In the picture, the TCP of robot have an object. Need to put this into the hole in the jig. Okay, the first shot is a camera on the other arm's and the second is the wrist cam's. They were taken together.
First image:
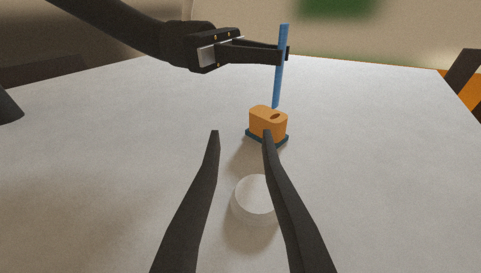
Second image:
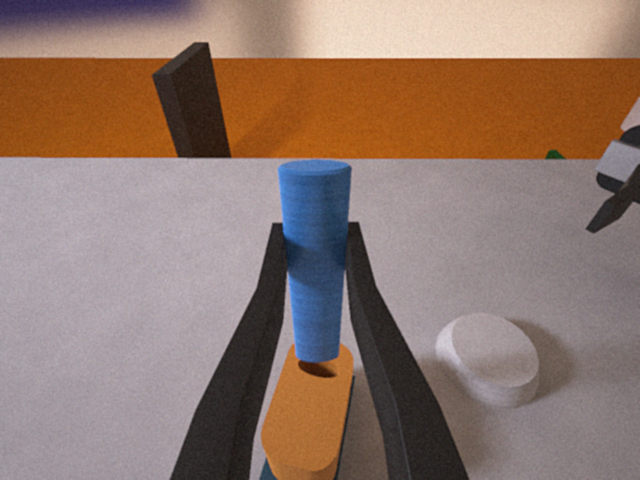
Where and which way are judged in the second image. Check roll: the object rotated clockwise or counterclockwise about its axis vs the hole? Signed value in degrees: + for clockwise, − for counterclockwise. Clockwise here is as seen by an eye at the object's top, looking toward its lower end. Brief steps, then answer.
Across its lower end, its midline runs from [298, 355] to [336, 354]
Matched to the hole, that would run from [299, 351] to [336, 359]
So it's rolled about 15° counterclockwise
Answer: -15
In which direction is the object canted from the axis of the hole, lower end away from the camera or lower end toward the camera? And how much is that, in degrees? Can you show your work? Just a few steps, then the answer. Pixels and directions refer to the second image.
If it were straight, the object would be seen about 28° from end-on
It's seen about 29° from end-on
Its top leans 29 - 28 = 1° away from the camera, so its lower end points toward the camera
Answer: toward, 1 degree
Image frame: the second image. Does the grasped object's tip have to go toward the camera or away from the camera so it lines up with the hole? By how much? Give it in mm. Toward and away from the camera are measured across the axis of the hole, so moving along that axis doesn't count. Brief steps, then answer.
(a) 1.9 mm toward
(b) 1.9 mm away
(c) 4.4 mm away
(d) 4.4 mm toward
The second image: lower end at [317, 355], hole at [318, 367]
The first image: lower end at [275, 106], hole at [275, 116]
Let g be the gap along the axis, d the offset away from the second image's camera, and s the offset to the right in the second image
s ≈ -0.5 mm
In the second image it looks 5.9 mm out along the axis: 0.45 g + 0.89 d = 5.9
In the first image it looks 15.1 mm out along the axis: 0.86 g - 0.16 d - 0.48 s = 15.1
Solving: g = 16.9 mm, d = -1.9 mm
Answer: b
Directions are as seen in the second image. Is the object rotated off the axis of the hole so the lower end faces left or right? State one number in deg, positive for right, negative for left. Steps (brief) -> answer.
Lower end at [317, 355]
50 mm back along its center line: [316, 292]
If it were straight, that would be at [316, 294]
The difference has a component of 0.1 px left
At about 2.42 px/mm, that's 0.1 / 2.42 = 0.0 mm
Its top leans asin(0.0 / 50) = 0° that way
Answer: 0
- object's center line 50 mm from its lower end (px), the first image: [278, 73]
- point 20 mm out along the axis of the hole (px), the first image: [276, 104]
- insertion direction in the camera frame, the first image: [0.02, 0.79, 0.61]
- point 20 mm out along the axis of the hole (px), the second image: [318, 348]
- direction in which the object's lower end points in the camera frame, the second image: [0.00, 0.75, 0.66]
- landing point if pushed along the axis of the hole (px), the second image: [317, 370]
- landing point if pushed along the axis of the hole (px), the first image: [274, 115]
